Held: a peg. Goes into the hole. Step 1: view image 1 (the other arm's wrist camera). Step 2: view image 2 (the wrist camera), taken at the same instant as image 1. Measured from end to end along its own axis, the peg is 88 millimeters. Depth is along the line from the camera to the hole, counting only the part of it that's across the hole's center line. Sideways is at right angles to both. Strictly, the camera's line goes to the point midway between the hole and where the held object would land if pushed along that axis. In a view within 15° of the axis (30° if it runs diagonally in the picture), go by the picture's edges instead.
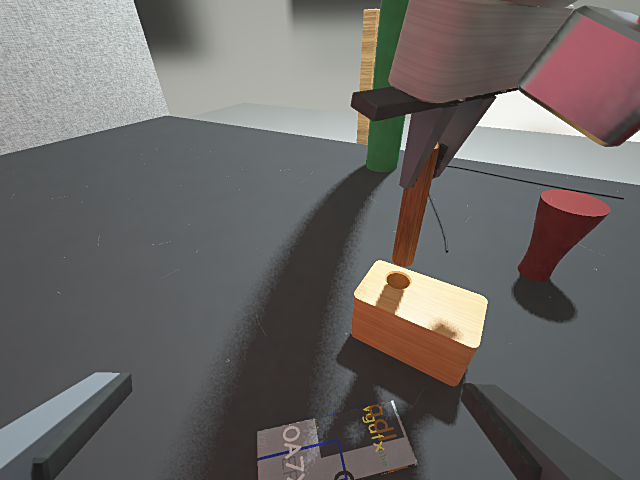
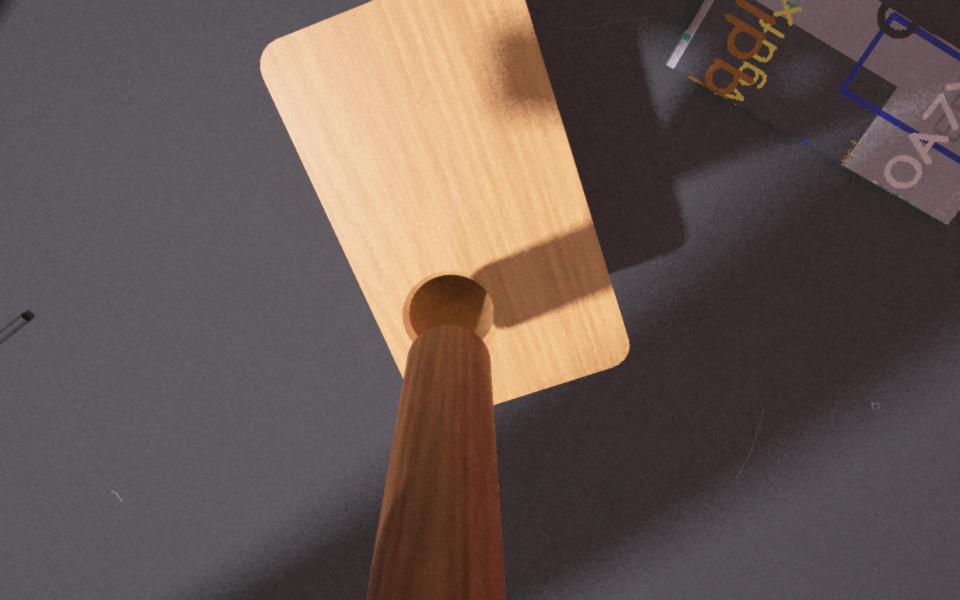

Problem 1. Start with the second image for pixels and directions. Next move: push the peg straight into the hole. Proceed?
Yes. It's lined up and straight, so guide it straight in.
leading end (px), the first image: (402, 259)
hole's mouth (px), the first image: (398, 279)
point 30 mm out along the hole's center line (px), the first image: (403, 251)
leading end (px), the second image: (448, 362)
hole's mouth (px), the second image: (451, 316)
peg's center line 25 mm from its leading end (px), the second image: (445, 438)
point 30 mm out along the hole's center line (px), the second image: (447, 386)
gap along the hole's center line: 2.15 cm
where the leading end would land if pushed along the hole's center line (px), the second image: (451, 315)
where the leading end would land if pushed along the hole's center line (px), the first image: (398, 279)
